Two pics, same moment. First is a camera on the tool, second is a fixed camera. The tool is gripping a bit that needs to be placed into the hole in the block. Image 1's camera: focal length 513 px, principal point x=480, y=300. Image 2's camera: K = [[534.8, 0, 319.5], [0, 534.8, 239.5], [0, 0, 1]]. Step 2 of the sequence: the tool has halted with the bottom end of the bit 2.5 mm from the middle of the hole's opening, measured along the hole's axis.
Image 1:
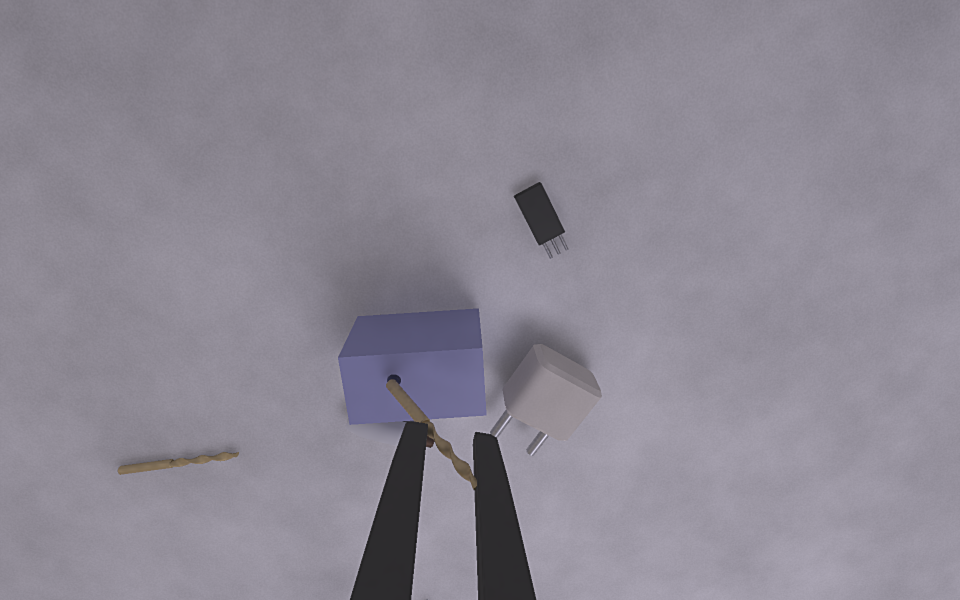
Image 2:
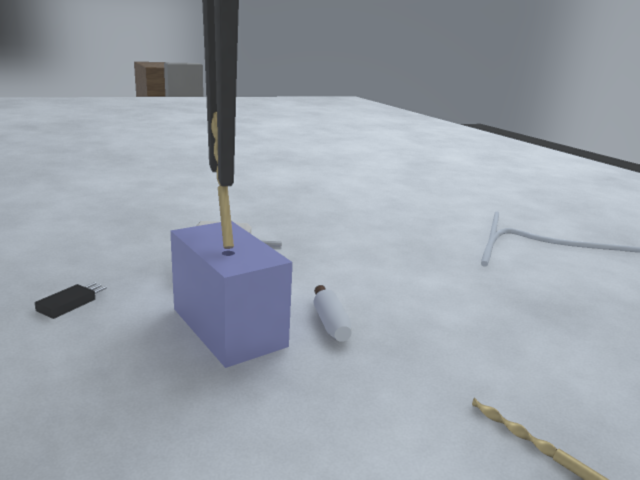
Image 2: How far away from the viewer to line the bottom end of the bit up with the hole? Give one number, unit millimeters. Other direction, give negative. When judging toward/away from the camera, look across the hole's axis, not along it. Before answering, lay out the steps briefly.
Image 2: leading end at x=228, y=248, hole at x=228, y=253
Image 1: leading end at x=390, y=383, hole at x=394, y=380
Let g be the gap along the axis, d the offset away from image 2's camera, and s the offset to the right in image 2
s ≈ 0.2 mm
In image 2 it looks 1.9 mm out along the axis: 0.92 g + 0.4 d = 1.9
In image 1 it looks -0.9 mm across the axis (right is positive): 0.99 d - 0.14 s = -0.9
Solving: g = 2.4 mm, d = -0.9 mm
Answer: 0.9
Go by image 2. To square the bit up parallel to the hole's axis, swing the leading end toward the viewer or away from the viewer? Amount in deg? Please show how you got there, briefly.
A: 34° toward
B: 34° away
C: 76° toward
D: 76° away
If it were straight, the bit would be seen about 67° from end-on
It's seen about 101° from end-on
Its back end leans 101 - 67 = 34° away from the viewer, so its leading end points toward the viewer
Answer: B
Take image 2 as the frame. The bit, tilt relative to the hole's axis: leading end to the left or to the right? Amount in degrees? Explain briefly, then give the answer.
Leading end at x=228, y=248
50 mm back along its center line: x=216, y=124
If it were straight, that would be at x=228, y=114
The difference has a component of 12.7 px to the left
At about 2.76 px/mm, that's 12.7 / 2.76 = 4.6 mm
Its back end leans asin(4.6 / 50) = 5° that way, so its leading end points to the right
Answer: right, 5°
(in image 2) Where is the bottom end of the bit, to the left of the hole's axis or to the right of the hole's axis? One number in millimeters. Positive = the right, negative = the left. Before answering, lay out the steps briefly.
Leading end at x=228, y=248, hole at x=228, y=253
Gap along the axis ≈ 2.5 mm
Pushed straight in, it lands at x=228, y=254
Its miss has a component of 0.5 px to the right
Scale that way ≈ 2.67 px/mm
Offset = 0.5 / 2.67 = 0.2 mm
Answer: 0.2
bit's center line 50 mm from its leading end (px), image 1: x=470, y=476
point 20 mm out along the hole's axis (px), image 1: x=386, y=411
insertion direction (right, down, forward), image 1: [-0.04, -0.36, 0.93]
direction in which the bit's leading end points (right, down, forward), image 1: [-0.58, -0.41, 0.71]
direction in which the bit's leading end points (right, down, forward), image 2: [0.13, 0.97, -0.18]
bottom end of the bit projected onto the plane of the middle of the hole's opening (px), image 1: x=391, y=380
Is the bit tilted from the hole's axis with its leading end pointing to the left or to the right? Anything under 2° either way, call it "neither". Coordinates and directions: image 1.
left
